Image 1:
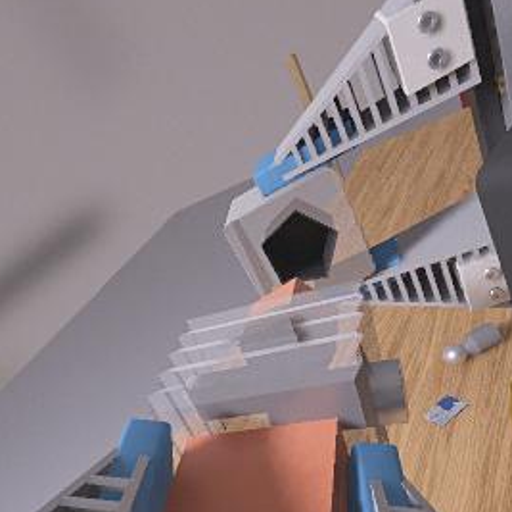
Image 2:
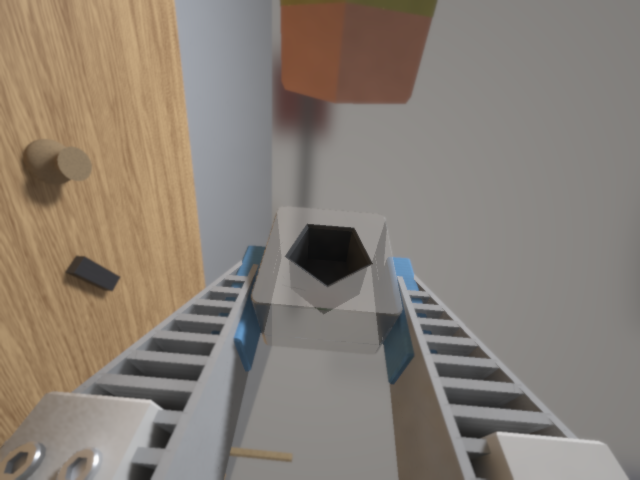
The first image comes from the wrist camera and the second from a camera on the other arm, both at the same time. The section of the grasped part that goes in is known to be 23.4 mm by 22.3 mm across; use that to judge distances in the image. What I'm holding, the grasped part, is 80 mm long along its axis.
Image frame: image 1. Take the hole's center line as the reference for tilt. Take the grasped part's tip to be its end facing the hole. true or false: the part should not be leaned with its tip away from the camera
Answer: false
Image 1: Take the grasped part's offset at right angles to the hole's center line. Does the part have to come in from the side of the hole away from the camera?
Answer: Yes
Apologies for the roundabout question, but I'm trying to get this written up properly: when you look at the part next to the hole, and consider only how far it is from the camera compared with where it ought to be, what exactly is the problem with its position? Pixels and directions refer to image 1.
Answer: It's too far from the camera
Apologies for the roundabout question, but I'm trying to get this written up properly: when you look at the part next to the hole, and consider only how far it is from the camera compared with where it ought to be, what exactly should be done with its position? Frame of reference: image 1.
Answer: Move it closer to the camera
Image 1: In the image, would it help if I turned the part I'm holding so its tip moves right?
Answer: No
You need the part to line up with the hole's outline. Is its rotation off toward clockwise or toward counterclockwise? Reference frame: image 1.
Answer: It's off toward clockwise.
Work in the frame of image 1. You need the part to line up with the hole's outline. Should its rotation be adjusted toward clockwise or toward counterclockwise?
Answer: It should be adjusted toward counterclockwise.
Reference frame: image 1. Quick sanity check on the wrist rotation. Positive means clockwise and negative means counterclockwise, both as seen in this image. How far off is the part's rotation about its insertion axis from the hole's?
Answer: 9°
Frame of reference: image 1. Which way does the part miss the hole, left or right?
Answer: left
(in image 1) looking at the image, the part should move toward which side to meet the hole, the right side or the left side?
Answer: the right side
